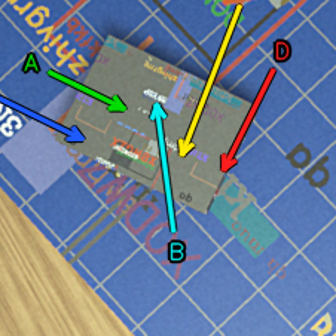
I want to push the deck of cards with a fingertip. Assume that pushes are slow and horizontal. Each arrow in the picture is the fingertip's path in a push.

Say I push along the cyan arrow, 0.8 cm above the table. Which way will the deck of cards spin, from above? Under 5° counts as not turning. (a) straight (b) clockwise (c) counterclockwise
c
